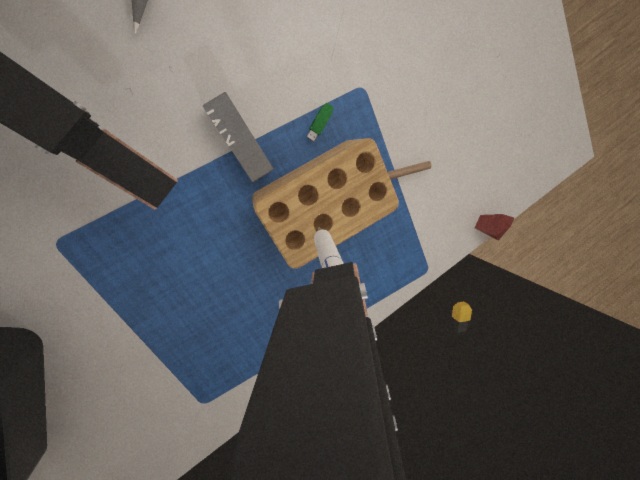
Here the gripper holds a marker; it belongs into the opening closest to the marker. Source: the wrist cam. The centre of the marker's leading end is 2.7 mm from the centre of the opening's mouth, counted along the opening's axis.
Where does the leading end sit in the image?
(318, 228)
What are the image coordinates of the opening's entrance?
(323, 224)
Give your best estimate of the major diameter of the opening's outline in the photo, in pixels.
20 px
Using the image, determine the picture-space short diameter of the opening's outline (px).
18 px
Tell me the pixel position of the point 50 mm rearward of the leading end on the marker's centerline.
(326, 249)
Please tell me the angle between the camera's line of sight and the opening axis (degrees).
21.0 degrees
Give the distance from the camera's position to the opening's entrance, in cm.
24.3 cm
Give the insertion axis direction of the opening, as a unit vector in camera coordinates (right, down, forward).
[-0.26, -0.28, 0.92]
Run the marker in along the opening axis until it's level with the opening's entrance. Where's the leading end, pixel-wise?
(318, 227)
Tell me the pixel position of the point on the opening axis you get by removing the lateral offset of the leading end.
(324, 224)
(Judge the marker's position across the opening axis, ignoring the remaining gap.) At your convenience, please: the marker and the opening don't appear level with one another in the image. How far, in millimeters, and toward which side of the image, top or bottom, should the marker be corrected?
Toward the top, 2.6 mm
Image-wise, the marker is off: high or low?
Low
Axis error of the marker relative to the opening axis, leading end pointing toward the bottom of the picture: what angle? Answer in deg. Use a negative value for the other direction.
-1.5
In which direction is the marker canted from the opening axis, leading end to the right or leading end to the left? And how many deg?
right, 9.2 degrees
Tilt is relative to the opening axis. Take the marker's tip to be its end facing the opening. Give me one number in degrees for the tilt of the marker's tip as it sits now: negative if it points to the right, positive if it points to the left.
-9.2°
